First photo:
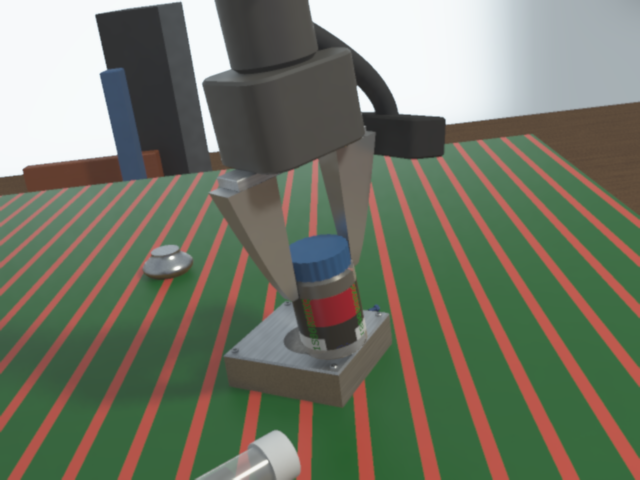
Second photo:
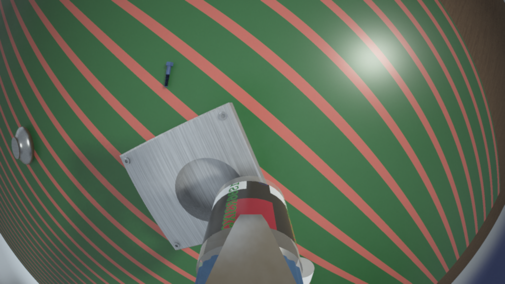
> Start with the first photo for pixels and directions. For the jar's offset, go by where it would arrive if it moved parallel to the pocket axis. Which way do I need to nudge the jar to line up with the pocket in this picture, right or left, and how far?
Left, 11.0 mm
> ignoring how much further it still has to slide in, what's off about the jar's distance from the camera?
it's too close
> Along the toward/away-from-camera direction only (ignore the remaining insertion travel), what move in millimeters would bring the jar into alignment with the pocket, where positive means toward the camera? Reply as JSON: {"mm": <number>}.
{"mm": -22.5}
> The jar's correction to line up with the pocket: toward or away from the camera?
Away
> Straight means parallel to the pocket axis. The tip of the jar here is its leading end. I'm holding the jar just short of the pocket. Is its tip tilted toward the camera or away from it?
Away from the camera.
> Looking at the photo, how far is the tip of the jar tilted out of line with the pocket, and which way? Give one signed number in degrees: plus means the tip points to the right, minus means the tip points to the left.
4°
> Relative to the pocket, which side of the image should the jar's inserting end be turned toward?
Left
